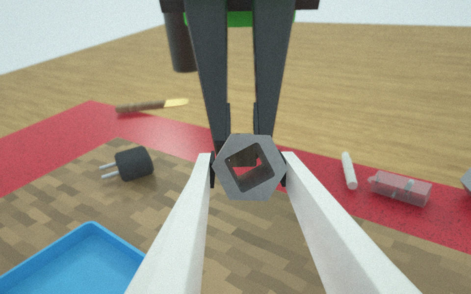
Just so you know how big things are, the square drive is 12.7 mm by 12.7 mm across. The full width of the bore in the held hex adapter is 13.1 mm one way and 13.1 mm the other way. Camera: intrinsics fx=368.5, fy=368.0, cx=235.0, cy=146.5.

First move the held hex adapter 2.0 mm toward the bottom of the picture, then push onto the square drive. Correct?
Not yet. That move goes the wrong way. Twist the held hex adapter 27 deg clockwise, as seen from its tail end. Move the held hex adapter 2.0 mm toward the top of the picture. Then guide it straight on.
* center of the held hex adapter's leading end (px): (243, 157)
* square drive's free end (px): (242, 153)
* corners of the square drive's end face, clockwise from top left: (229, 140), (256, 139), (256, 166), (229, 167)
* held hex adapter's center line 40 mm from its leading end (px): (248, 165)
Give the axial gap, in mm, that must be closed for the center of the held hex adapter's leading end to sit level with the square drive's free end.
Can't tell exactly from nearly end-on: probably 0 to 14 mm. A look from the side would help.
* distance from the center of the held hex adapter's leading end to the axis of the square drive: 2.0 mm
